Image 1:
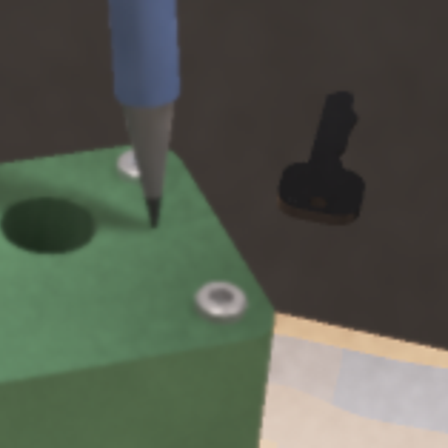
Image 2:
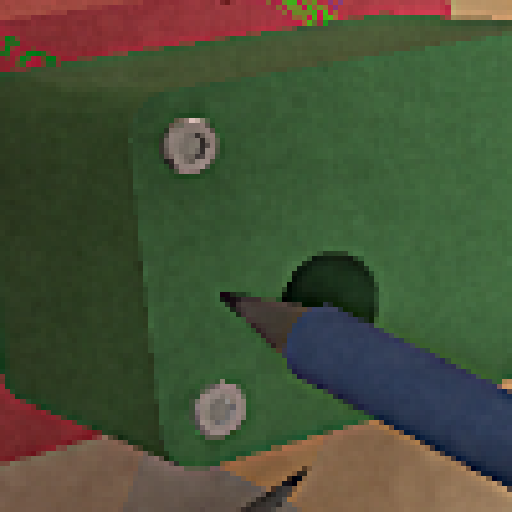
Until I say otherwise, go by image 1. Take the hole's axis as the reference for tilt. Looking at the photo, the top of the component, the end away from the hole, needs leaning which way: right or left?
right
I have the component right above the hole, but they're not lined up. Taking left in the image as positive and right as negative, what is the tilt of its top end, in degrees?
7°
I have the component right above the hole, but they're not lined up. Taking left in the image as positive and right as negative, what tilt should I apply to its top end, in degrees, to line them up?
-7°
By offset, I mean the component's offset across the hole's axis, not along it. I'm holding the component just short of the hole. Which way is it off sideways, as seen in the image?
Right.
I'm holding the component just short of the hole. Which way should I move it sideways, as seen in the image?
Left.
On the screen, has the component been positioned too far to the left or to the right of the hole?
It has been positioned too far to the right.
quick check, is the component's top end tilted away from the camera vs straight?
yes
